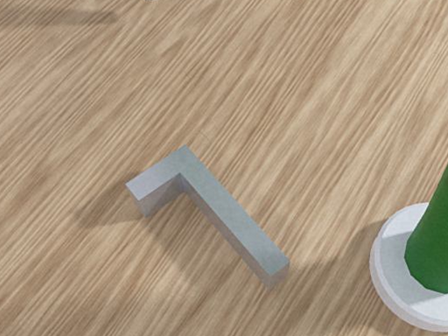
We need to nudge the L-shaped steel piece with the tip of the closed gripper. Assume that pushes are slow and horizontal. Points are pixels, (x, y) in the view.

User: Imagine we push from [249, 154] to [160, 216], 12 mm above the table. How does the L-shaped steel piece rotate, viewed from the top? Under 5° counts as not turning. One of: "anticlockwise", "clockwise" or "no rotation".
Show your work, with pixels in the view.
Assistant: In the view, it goes mostly left.
The center of mass is at [209, 208].
The push's line passes above the center of mass.
Pushing left, above the center of mass, turns it counterclockwise.
Answer: anticlockwise
